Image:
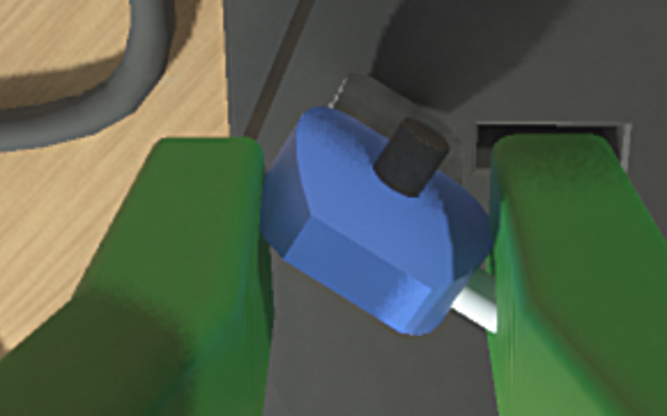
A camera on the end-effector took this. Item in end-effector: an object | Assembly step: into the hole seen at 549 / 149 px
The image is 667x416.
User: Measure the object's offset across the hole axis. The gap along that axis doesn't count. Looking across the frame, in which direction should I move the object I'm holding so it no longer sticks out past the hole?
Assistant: To the right.

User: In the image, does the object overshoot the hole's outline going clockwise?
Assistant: Yes.

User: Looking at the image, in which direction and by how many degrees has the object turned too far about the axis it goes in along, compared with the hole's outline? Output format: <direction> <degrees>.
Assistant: clockwise 30

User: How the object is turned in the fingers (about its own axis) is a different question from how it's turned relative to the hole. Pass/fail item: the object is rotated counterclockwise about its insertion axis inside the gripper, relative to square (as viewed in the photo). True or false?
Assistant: False

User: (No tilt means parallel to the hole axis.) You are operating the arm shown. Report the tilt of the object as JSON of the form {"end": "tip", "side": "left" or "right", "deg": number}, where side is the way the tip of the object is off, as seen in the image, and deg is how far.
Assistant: {"end": "tip", "side": "right", "deg": 4}

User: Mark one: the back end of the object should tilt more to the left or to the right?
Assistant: right

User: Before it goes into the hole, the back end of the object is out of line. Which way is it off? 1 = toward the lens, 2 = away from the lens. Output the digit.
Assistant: 1

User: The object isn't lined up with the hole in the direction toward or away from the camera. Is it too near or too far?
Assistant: Too near

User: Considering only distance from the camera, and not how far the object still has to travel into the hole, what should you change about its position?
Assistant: Move it farther from the camera
